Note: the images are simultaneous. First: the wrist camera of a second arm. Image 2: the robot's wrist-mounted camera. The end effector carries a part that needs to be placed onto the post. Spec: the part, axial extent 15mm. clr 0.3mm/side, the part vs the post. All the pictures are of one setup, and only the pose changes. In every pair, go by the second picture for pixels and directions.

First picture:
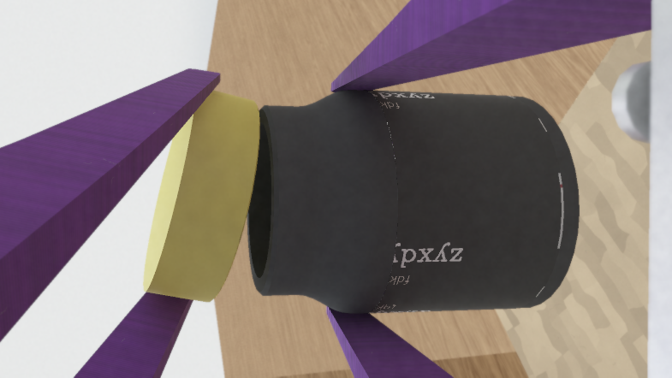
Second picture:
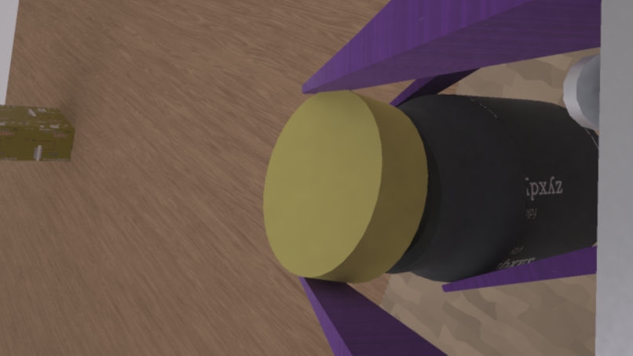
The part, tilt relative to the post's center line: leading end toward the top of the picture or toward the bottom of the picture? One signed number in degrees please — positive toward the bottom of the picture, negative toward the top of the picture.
+13

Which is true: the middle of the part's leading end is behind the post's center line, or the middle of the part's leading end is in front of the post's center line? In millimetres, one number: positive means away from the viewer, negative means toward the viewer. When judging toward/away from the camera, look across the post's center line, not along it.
0.0

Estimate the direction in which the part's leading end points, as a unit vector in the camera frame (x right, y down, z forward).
[0.85, 0.24, 0.47]

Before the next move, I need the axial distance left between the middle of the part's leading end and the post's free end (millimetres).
7.4 mm

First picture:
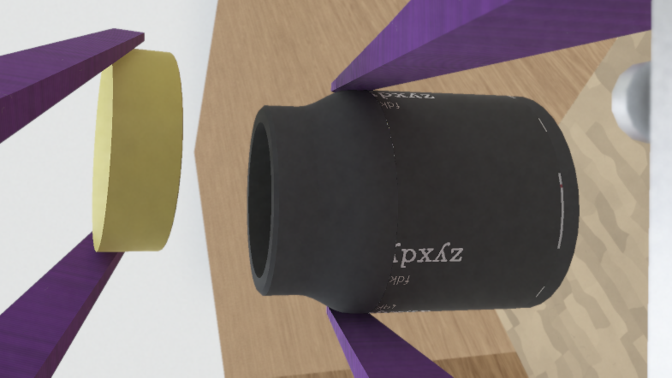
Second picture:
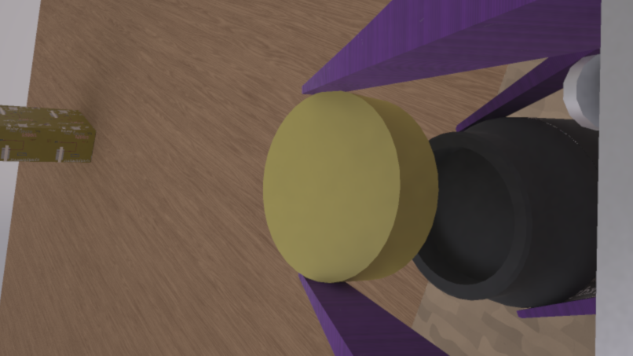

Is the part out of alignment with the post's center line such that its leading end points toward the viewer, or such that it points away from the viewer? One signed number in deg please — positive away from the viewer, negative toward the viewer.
+9

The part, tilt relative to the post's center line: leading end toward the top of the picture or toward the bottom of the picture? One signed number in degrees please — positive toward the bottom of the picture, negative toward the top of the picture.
+4

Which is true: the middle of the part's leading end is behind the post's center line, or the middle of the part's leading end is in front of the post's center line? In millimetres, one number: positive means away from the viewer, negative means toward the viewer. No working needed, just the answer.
+10.5

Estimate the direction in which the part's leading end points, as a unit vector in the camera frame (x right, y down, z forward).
[0.79, 0.12, 0.60]

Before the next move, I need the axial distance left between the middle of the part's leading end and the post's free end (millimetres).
23.6 mm

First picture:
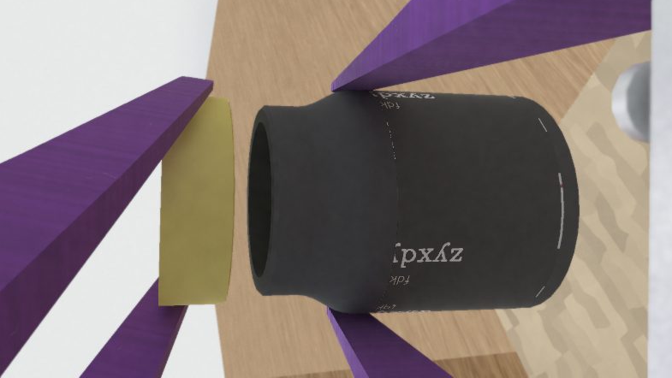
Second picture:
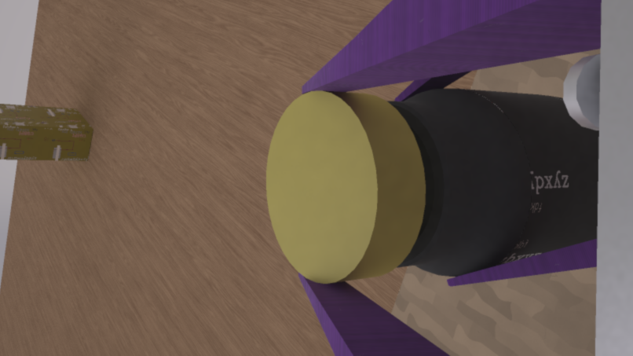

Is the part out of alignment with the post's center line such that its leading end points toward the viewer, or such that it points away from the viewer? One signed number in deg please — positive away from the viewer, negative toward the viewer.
0

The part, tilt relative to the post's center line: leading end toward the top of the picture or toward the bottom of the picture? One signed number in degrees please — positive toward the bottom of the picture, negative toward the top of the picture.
0

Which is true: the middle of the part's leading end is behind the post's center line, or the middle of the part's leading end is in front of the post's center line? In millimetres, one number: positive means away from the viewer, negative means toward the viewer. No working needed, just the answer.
0.0

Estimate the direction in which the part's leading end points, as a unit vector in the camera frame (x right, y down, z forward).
[0.88, 0.02, 0.48]

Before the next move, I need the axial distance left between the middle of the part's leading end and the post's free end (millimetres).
8.6 mm
